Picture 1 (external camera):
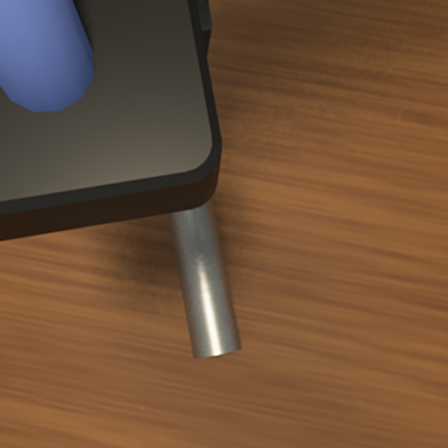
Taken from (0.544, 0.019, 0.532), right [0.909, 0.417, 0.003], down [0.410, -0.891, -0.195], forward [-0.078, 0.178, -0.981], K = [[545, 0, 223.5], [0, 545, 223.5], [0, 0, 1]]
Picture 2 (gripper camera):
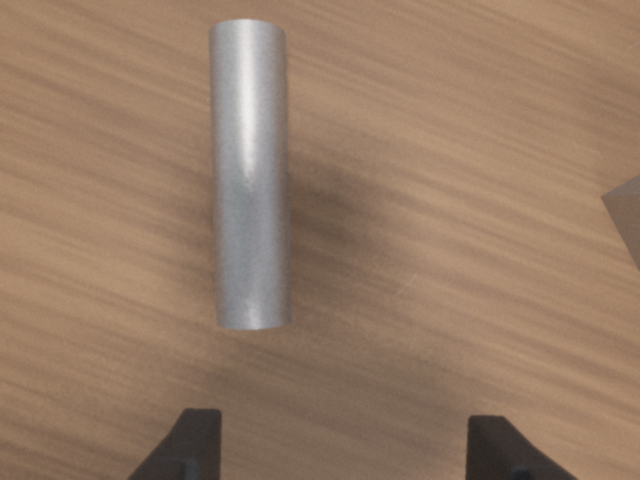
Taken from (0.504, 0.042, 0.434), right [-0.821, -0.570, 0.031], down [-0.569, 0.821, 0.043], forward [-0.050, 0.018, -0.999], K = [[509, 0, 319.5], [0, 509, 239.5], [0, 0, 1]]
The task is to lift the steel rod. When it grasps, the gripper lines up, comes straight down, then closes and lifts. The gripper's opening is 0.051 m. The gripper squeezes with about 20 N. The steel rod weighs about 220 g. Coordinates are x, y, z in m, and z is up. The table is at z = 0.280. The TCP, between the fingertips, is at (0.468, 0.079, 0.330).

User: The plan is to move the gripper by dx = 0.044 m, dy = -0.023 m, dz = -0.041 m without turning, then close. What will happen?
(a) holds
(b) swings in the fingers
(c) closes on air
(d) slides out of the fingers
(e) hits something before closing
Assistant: a

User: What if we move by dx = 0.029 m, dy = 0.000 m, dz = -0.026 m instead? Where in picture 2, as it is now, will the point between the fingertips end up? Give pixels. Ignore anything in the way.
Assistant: (245, 351)
